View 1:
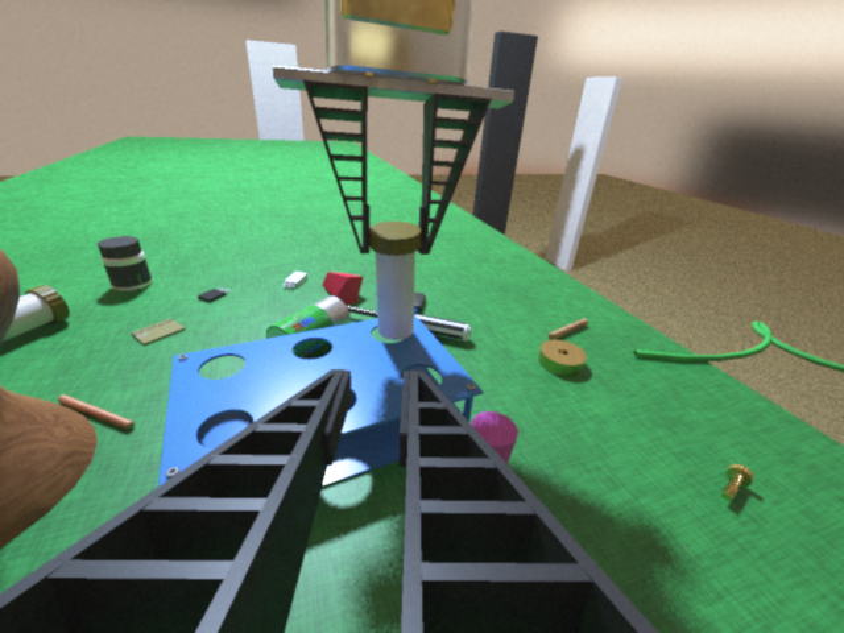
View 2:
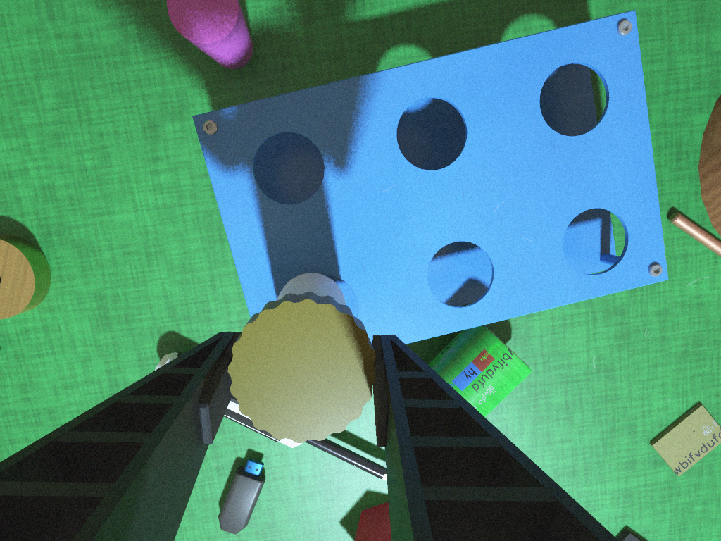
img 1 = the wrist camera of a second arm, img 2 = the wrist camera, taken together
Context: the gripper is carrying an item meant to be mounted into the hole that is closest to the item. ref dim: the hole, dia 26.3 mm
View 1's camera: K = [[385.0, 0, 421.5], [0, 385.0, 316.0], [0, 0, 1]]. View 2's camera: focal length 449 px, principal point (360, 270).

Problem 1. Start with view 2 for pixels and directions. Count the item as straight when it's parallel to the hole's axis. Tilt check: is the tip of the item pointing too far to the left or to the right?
left

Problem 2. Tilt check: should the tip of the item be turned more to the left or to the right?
right

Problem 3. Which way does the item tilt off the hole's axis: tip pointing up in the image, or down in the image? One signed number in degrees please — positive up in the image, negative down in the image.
-3

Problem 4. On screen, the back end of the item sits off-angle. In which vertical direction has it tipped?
Up

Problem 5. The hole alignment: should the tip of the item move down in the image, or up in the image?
down

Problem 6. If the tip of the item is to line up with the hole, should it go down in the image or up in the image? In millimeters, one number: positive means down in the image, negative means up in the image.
+1.5
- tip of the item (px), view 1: (396, 330)
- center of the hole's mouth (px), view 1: (388, 332)
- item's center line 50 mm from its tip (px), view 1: (395, 267)
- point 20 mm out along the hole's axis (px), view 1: (389, 308)
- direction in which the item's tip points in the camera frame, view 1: [-0.03, 0.84, 0.54]
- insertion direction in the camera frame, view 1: [-0.06, 0.87, 0.50]
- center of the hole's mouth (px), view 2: (324, 307)
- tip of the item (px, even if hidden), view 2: (311, 305)
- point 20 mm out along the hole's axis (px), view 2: (323, 322)
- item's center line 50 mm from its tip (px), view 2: (307, 340)
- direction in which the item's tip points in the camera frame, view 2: [-0.08, -0.11, 0.99]
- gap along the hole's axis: 2.4 mm
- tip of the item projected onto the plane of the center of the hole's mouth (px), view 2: (312, 304)
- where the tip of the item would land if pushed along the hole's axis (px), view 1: (395, 333)

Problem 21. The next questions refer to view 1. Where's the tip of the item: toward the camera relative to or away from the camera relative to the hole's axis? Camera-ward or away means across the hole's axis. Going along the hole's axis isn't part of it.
toward

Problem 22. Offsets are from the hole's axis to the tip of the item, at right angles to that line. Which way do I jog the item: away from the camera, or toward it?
away
